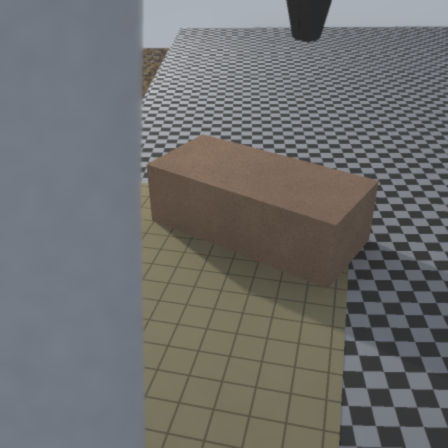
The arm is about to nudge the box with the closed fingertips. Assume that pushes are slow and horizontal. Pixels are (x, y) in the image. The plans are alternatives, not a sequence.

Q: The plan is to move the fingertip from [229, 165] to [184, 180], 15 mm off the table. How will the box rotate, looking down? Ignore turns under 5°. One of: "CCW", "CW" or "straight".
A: CCW

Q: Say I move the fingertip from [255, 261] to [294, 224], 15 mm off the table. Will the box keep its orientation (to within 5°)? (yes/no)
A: no

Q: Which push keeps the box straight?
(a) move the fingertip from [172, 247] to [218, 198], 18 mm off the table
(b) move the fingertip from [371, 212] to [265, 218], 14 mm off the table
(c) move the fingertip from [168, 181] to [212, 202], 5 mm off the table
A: (c)
